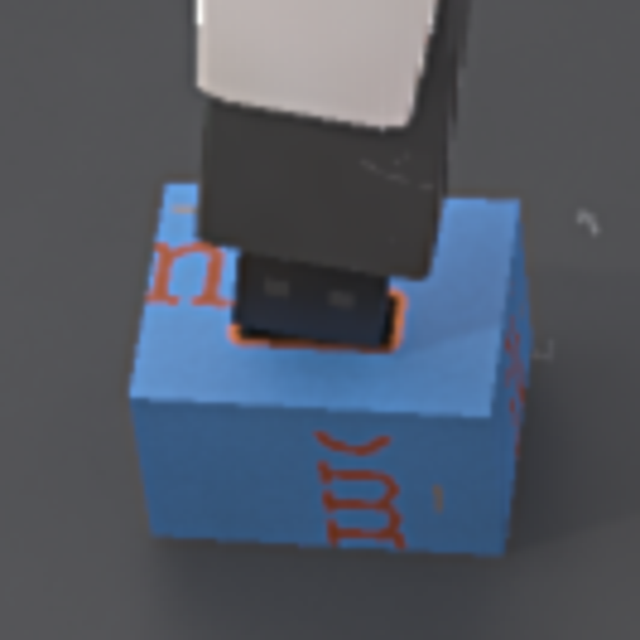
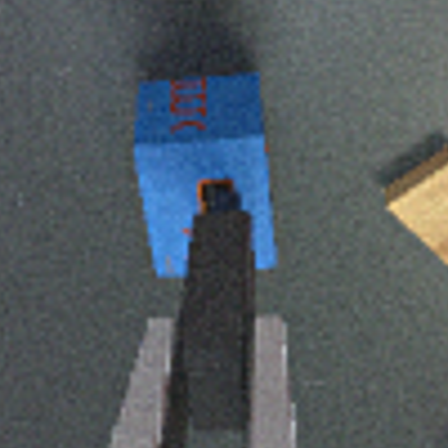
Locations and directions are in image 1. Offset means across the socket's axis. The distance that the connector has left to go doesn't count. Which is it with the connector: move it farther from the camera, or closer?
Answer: Move it farther from the camera, 1.5 mm.
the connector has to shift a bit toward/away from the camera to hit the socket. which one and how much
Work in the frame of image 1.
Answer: away, 1.5 mm
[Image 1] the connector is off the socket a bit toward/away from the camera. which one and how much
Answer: toward, 1.5 mm
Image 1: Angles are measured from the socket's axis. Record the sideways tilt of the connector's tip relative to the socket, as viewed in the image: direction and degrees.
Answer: Left, 8.7°
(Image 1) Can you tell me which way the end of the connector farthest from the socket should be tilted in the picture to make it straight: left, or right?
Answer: Left
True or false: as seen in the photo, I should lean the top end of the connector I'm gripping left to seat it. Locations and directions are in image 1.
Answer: True
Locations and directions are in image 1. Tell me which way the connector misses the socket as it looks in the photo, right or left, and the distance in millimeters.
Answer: Left, 0.7 millimeters
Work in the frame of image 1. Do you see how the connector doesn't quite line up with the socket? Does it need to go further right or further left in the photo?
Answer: It needs to go further right.
